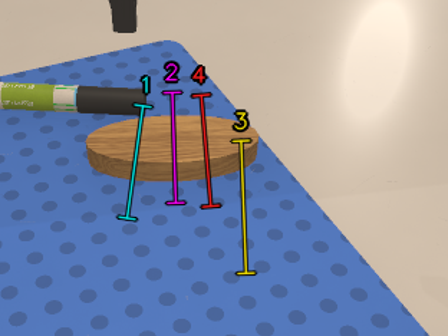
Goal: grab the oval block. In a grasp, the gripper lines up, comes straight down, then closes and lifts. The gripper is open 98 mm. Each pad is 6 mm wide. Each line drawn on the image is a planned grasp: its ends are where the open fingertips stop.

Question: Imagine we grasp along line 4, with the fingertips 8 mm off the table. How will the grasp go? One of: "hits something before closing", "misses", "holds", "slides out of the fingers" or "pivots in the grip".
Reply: holds
